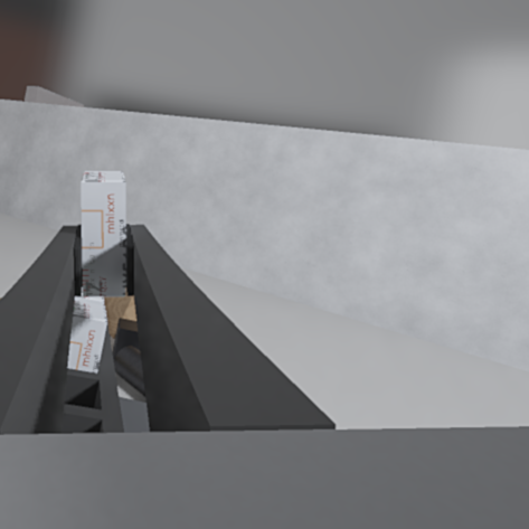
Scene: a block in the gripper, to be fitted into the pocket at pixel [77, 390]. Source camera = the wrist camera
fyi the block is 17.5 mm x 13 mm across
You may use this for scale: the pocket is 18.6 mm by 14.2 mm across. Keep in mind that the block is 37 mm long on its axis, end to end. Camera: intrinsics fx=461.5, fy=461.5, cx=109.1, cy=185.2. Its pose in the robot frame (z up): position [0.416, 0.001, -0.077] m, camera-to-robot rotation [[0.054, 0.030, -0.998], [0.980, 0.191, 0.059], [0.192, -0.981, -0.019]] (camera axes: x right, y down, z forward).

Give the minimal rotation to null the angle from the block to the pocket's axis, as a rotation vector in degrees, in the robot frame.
[-12, -9, 0]
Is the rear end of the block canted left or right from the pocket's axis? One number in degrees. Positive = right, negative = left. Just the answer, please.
-11
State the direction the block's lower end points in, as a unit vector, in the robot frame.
[-0.16, 0.20, -0.97]
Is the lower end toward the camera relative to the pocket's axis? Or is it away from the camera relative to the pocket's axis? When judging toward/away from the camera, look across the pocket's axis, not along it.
away
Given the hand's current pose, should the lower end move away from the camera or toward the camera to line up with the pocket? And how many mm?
toward, 14 mm
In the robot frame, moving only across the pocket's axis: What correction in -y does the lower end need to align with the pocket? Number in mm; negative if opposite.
3
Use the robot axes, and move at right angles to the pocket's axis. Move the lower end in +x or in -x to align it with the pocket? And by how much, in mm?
+x, 14 mm
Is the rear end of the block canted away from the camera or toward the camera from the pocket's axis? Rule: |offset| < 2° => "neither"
toward
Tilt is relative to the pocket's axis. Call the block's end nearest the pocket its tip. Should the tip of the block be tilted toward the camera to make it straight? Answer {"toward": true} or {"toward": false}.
{"toward": true}
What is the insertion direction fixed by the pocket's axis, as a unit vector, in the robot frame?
[0.00, 0.00, -1.00]
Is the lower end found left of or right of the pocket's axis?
right
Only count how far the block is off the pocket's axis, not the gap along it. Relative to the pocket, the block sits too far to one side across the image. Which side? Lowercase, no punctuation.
right
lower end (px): (104, 286)
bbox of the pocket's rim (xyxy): [51, 372, 101, 410]
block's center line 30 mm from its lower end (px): (103, 195)
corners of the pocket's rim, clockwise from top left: (55, 372), (99, 379), (101, 410), (51, 401)
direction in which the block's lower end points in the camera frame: [0.01, 0.98, 0.19]
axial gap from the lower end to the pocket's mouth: 29 mm
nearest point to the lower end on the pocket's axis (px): (95, 295)
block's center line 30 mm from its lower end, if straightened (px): (121, 195)
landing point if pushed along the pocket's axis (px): (87, 371)
